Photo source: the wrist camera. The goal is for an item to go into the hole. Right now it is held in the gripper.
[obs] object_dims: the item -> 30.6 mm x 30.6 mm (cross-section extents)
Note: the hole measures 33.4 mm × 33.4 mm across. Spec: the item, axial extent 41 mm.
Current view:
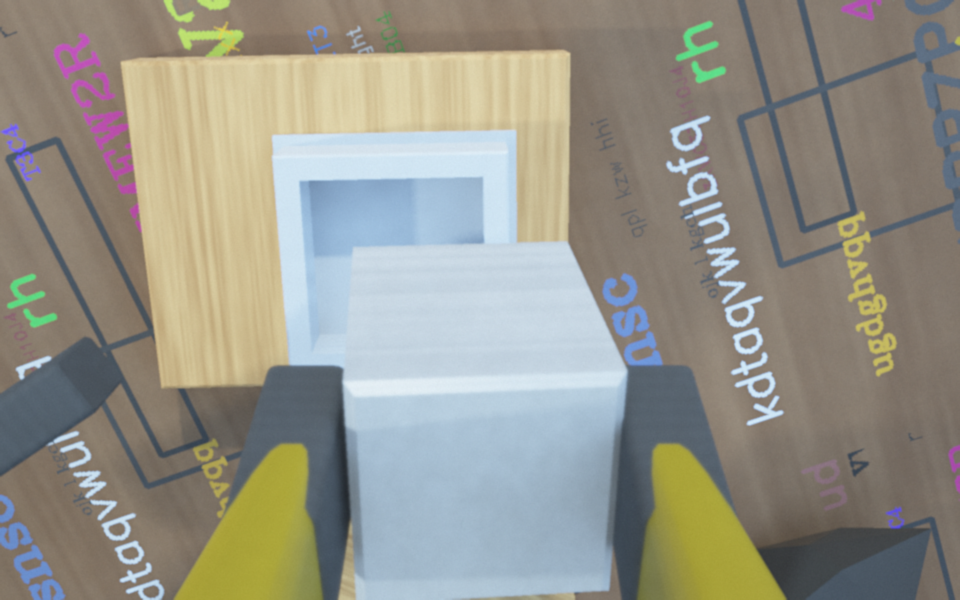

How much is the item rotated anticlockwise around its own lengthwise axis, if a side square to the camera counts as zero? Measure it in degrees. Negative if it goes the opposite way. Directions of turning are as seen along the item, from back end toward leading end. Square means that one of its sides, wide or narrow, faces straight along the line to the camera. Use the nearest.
-8
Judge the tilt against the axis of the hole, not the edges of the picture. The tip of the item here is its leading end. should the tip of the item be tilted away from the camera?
yes
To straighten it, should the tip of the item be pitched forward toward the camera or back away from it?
The tip should be pitched back away from the camera.
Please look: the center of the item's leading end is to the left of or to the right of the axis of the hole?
Right
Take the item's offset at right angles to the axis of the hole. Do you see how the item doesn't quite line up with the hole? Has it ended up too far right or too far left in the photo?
It's ended up too far right.
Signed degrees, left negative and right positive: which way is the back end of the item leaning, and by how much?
+5°
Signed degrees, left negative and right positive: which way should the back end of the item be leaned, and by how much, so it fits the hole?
-5°
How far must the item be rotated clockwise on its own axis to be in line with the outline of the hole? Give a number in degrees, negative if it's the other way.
-1
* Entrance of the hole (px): [395, 267]
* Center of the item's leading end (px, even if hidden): [460, 335]
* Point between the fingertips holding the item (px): [479, 426]
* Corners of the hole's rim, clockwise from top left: [298, 180], [483, 176], [486, 350], [311, 354]
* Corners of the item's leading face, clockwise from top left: [362, 251], [557, 246], [549, 412], [370, 419]
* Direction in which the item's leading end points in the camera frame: [-0.09, -0.42, 0.90]
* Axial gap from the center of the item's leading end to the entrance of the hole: 3.61 cm
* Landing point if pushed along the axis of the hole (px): [460, 271]
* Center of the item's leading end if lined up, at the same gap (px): [380, 331]
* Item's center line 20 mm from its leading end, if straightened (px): [460, 386]
